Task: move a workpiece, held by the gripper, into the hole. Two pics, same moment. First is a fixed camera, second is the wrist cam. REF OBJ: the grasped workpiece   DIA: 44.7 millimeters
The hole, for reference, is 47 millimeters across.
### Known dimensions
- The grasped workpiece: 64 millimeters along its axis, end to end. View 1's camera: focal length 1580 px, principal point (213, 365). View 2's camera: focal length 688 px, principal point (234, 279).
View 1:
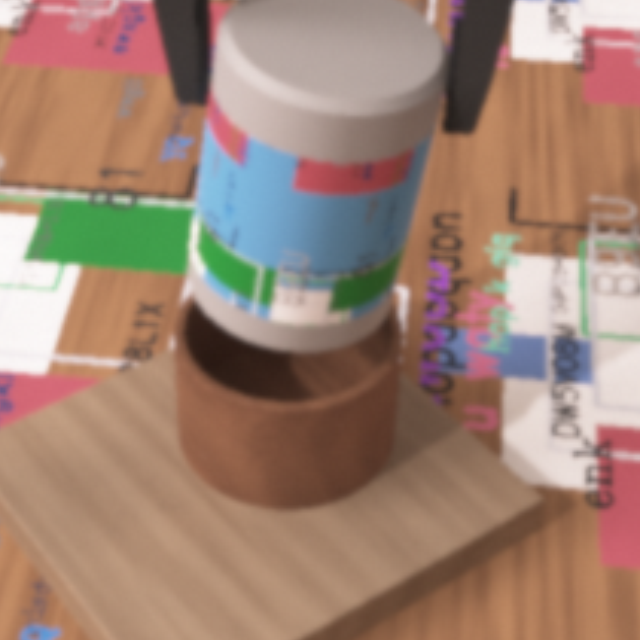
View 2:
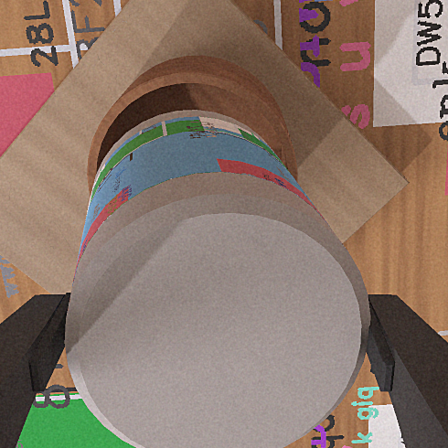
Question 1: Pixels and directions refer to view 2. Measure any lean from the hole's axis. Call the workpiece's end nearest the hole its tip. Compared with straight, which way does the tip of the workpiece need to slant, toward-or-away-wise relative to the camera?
Toward the camera
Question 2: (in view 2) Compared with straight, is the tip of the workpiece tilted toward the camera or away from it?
The tip is tilted 1.8° away from the camera.
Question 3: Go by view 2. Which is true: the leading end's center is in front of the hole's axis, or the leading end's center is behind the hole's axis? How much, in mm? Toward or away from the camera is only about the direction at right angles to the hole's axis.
Behind, 1.8 mm
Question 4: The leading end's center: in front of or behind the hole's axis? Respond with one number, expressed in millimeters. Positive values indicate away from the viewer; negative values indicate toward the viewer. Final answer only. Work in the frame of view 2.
1.8
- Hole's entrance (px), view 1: (287, 328)
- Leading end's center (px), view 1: (289, 286)
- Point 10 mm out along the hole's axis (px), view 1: (288, 294)
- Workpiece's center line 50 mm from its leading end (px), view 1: (325, 96)
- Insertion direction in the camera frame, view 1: [0.02, 0.73, 0.69]
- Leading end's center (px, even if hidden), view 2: (191, 207)
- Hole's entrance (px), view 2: (192, 181)
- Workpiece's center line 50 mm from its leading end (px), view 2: (213, 305)
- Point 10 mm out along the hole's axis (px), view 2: (190, 194)
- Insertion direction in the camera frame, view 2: [0.00, -0.42, 0.91]
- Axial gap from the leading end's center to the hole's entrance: 14.2 mm
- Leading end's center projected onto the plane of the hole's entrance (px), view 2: (194, 189)
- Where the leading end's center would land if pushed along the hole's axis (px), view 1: (288, 334)
